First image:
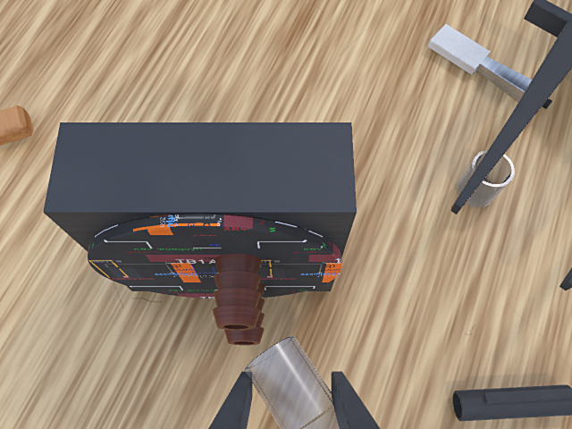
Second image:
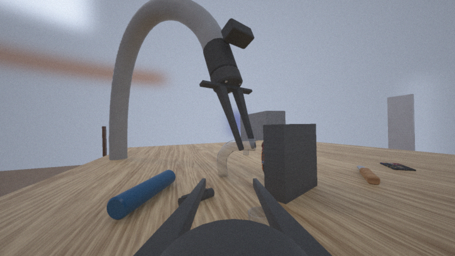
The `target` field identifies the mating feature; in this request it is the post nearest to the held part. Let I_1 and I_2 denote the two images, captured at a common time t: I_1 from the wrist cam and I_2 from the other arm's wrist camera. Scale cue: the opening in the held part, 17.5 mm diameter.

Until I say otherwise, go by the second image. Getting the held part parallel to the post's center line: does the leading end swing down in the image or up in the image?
down

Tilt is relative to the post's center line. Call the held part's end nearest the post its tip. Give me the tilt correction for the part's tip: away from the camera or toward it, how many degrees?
Toward the camera, 33°

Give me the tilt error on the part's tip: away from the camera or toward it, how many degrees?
Away from the camera, 33°

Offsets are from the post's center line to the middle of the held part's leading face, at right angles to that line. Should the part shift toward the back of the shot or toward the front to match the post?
Toward the back

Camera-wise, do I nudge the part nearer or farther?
farther
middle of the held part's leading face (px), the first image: x=269, y=352
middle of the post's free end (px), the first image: x=235, y=327
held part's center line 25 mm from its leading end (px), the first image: x=310, y=418
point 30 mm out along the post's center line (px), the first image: x=232, y=418
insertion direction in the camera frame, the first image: [0.00, -0.93, 0.38]
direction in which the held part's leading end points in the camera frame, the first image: [-0.55, -0.77, 0.32]
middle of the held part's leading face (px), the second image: x=255, y=144
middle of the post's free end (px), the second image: x=264, y=145
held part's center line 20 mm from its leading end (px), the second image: x=243, y=144
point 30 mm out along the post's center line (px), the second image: x=250, y=144
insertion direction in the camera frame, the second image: [0.65, -0.01, -0.76]
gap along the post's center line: 0.0089 m
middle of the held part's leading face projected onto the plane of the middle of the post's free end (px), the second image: x=259, y=145
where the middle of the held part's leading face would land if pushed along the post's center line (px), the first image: x=269, y=326
